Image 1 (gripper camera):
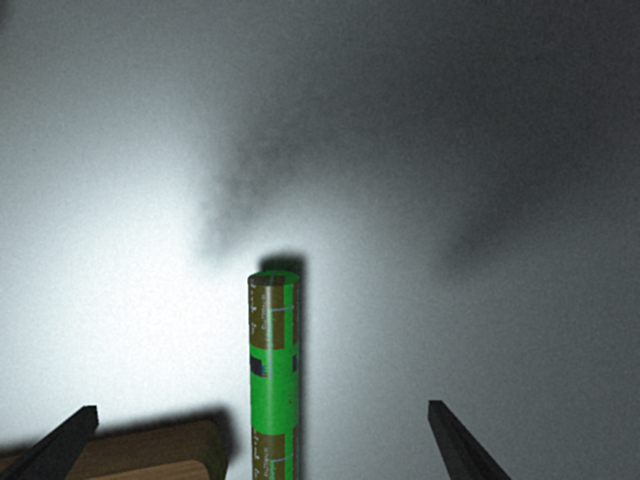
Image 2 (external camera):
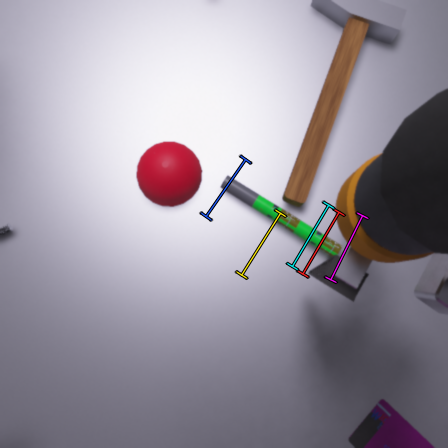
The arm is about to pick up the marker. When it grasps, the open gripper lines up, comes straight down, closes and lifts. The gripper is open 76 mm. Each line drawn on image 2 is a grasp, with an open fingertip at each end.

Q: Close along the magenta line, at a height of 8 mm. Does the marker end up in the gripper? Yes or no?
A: No
